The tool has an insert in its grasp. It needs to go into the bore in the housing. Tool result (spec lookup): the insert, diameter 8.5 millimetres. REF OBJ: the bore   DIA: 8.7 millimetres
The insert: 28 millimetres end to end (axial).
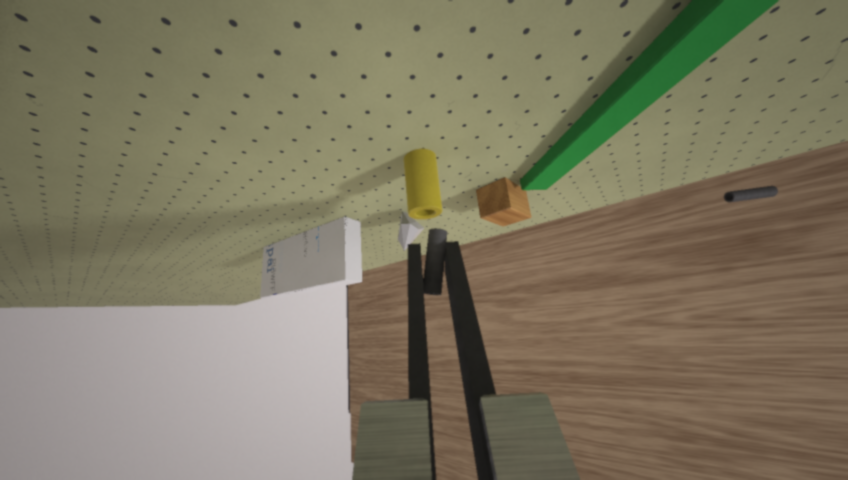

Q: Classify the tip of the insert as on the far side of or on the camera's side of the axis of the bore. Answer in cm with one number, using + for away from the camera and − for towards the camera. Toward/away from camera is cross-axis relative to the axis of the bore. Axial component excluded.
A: 0.1

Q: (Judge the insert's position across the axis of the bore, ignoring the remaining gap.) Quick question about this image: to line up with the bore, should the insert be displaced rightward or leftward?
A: It should be displaced leftward.

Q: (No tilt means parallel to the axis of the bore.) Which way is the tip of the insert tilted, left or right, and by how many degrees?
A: Right, 12 degrees
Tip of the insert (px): (438, 231)
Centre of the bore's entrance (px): (425, 213)
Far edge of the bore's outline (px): (425, 217)
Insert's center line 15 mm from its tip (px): (434, 263)
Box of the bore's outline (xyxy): [415, 209, 434, 217]
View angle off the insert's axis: 72 degrees
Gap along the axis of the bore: 0.9 cm
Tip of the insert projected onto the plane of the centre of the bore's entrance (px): (436, 213)
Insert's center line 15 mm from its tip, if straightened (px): (441, 264)
